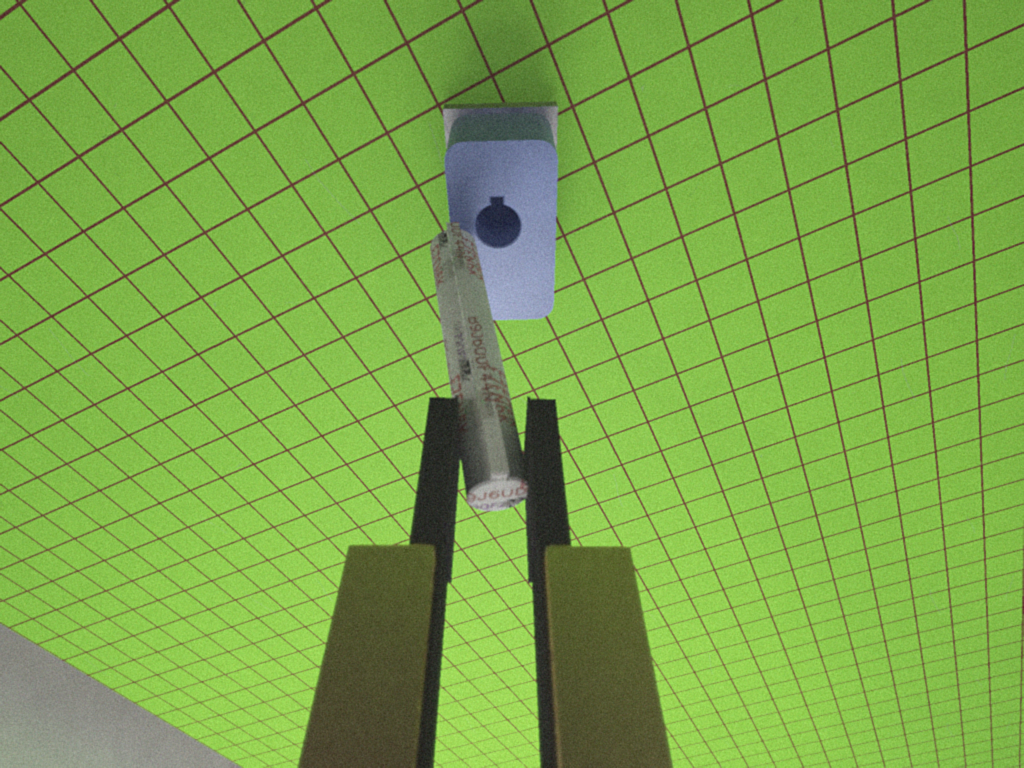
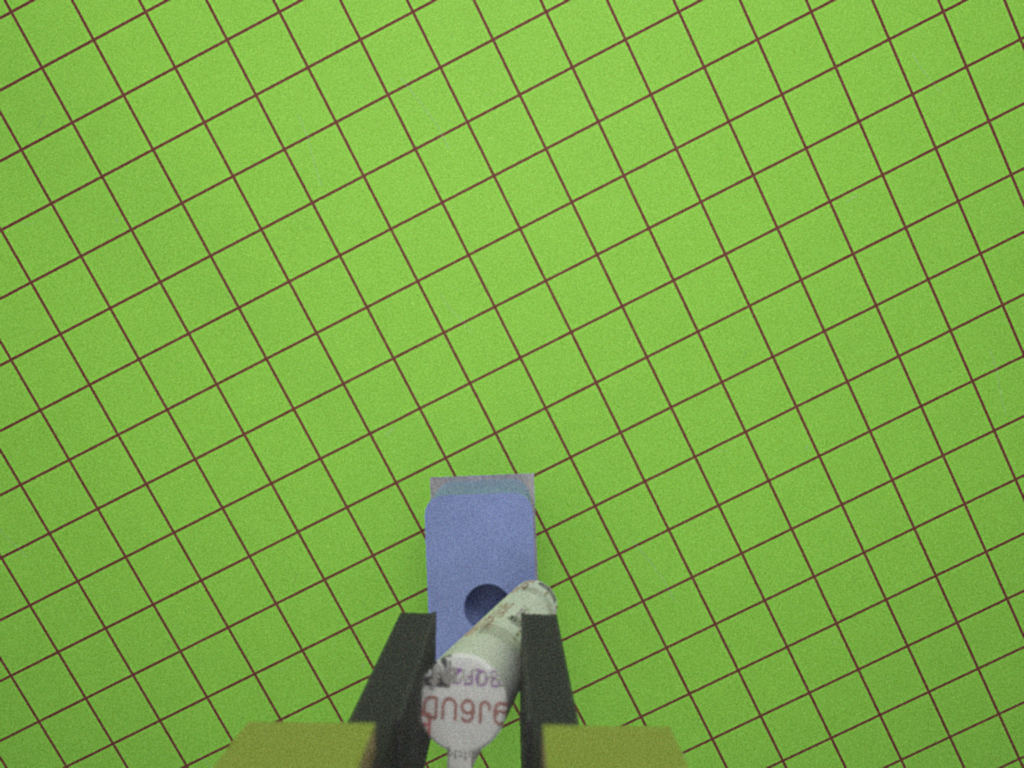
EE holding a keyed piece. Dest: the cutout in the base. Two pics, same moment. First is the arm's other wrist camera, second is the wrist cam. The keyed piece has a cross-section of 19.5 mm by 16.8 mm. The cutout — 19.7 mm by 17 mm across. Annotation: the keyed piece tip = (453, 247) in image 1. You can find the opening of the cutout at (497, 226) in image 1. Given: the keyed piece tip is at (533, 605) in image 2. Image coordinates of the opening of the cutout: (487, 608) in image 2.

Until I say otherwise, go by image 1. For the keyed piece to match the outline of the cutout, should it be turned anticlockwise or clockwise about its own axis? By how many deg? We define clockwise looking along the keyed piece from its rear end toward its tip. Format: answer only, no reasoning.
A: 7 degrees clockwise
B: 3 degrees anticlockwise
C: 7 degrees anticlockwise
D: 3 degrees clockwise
B
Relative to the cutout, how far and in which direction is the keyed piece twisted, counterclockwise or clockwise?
It's twisted 3° clockwise.
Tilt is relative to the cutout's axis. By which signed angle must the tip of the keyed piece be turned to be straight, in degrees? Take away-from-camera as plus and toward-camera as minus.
+10°
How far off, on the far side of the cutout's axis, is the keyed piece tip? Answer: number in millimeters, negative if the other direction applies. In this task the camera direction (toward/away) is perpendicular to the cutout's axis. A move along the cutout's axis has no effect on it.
5.7
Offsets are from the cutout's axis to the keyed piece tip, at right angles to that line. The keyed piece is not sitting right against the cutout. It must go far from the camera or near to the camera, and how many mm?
Near to the camera, by 5.7 mm.
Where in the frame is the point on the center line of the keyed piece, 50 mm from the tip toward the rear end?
(471, 346)
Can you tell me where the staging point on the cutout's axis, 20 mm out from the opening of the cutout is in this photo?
(497, 251)
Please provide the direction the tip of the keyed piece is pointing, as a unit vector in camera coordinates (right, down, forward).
[-0.18, -0.76, 0.62]
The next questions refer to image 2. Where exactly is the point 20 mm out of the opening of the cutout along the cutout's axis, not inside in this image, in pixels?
(485, 631)
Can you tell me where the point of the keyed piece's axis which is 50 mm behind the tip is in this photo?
(509, 637)
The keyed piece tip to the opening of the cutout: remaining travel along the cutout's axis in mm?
8.4 mm
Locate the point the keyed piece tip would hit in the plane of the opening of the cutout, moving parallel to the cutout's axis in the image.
(532, 596)
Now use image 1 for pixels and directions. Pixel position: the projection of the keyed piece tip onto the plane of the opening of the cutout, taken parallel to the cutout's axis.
(454, 236)
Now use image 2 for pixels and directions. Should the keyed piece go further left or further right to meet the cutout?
left
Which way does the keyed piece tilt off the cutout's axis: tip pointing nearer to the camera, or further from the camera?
Further
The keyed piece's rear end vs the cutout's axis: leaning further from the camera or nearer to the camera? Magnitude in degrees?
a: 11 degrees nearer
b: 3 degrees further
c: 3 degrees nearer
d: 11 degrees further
a
